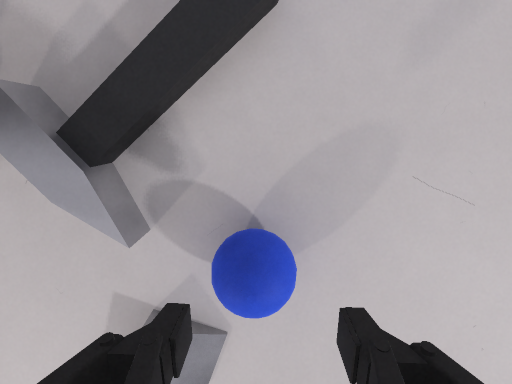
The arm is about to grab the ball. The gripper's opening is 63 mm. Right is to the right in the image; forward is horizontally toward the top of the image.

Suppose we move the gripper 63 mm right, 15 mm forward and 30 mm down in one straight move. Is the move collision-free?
Yes

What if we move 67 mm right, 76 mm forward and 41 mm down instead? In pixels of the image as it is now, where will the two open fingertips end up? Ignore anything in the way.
[335, 139] and [462, 139]

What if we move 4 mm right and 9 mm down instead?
[204, 305] and [339, 308]

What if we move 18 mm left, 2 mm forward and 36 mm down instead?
[177, 269] and [287, 271]
